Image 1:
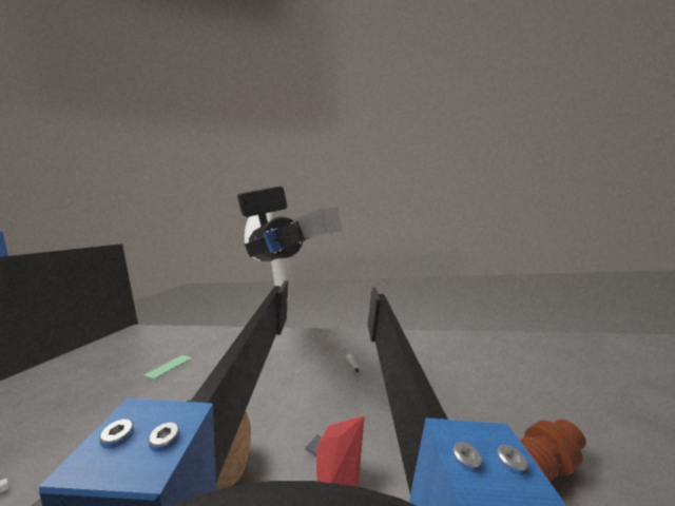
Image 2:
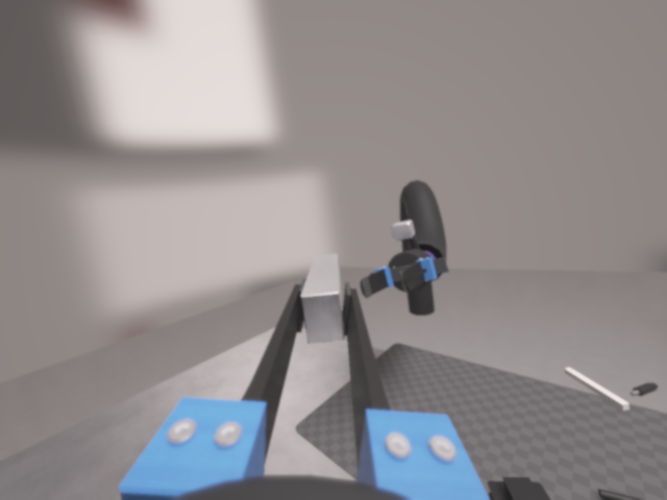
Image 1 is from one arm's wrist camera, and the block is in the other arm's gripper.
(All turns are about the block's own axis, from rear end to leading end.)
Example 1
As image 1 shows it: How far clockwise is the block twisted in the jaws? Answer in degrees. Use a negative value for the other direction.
11.1
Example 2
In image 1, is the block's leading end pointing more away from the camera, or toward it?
Toward
